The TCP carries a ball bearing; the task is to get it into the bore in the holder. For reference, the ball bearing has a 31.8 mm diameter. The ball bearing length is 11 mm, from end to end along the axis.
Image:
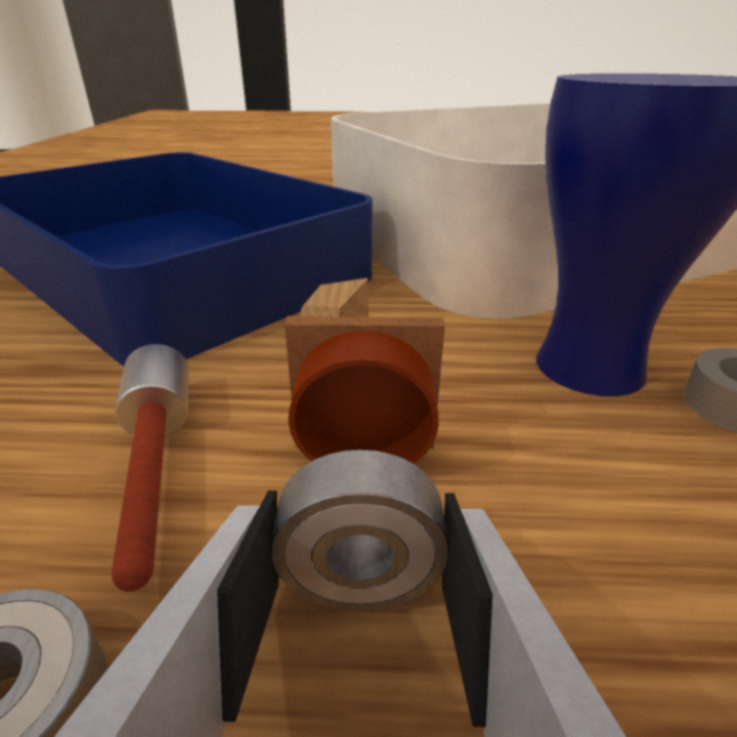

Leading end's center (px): [360, 512]
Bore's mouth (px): [363, 424]
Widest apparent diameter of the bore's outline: 139 px
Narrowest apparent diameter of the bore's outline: 109 px
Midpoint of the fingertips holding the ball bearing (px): [360, 538]
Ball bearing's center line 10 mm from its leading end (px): [360, 555]
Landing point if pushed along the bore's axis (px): [363, 432]
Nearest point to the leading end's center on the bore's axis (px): [360, 503]
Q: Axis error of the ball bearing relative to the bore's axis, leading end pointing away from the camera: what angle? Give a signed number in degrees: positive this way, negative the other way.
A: 1
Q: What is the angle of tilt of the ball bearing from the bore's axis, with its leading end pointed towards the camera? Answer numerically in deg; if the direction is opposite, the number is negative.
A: -1
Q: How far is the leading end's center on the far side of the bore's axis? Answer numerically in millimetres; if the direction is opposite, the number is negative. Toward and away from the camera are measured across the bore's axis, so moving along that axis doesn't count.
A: 2.6
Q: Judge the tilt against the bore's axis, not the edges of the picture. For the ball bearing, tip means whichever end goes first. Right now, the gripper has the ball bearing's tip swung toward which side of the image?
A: Left
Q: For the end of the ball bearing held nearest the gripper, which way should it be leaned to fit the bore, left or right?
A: left
